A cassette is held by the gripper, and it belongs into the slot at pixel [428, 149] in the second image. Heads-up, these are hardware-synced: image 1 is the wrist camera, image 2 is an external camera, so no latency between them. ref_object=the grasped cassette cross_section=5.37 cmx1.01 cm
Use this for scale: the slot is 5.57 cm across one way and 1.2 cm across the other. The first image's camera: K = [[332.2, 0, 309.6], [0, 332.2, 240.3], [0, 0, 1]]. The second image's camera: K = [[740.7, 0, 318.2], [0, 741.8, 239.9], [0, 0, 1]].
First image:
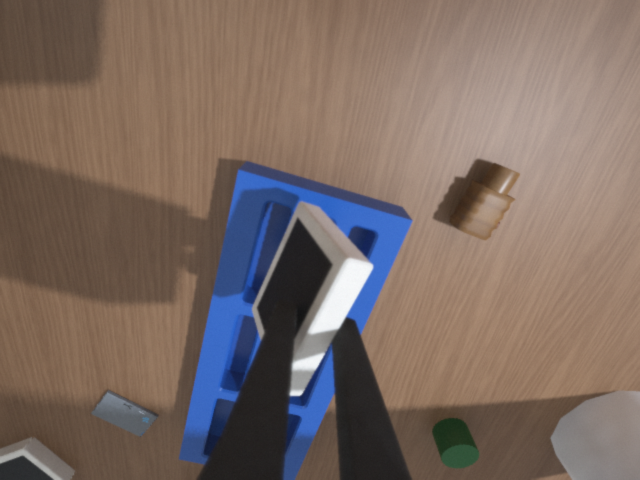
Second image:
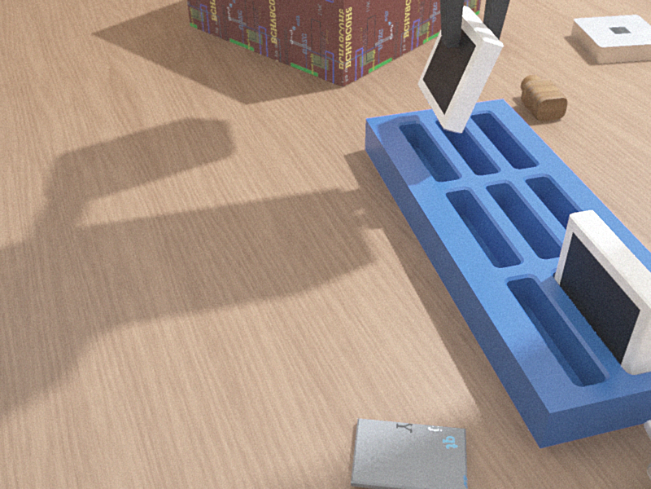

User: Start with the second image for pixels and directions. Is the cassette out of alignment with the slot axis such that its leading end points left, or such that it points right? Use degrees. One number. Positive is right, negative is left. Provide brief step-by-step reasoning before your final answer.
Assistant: Leading end at (438, 108)
30 mm back along its center line: (463, 52)
If it were straight, that would be at (443, 51)
The difference has a component of 19.9 px right
At about 2.13 px/mm, that's 19.9 / 2.13 = 9.3 mm
Its tail end leans asin(9.3 / 30) = 18° that way, so its leading end points left
Answer: -18

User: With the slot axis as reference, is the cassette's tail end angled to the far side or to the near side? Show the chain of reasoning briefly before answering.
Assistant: If it were straight, the cassette would be seen about 62° from end-on
It's seen about 72° from end-on
Its tail end leans 72 - 62 = 10° to the far side, so its leading end points to the near side
Answer: Far side

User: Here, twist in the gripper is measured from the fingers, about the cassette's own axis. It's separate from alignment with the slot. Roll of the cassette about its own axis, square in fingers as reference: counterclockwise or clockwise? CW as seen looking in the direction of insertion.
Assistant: Clockwise

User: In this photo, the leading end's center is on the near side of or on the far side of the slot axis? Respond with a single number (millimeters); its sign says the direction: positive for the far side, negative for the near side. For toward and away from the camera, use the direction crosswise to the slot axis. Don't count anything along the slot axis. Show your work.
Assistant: The second image: leading end at (438, 108), slot at (428, 149)
The first image: leading end at (284, 260), slot at (265, 259)
Let g be the gap along the axis, d the offset away from the second image's camera, and s the offset to the right in the second image
s ≈ 3.1 mm
In the second image it looks 20.6 mm out along the axis: 0.85 g + 0.52 d = 20.6
In the first image it looks -1.5 mm out along the axis: 0.48 g - 0.81 d + 0.34 s = -1.5
Solving: g = 16.4 mm, d = 12.9 mm
Answer: 12.9

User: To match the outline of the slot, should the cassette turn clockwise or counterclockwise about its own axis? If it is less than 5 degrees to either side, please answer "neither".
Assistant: Counterclockwise

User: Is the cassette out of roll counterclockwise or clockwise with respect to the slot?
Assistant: Clockwise
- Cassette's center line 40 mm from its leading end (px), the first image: (317, 324)
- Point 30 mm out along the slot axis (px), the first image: (254, 294)
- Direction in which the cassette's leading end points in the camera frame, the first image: [-0.33, -0.46, 0.82]
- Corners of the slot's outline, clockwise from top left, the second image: (398, 124), (419, 120), (461, 177), (437, 181)
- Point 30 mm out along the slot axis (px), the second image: (432, 94)
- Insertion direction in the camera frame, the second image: [0.01, 0.78, 0.63]
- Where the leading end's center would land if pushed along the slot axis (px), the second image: (435, 136)
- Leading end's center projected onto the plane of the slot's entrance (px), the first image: (287, 244)
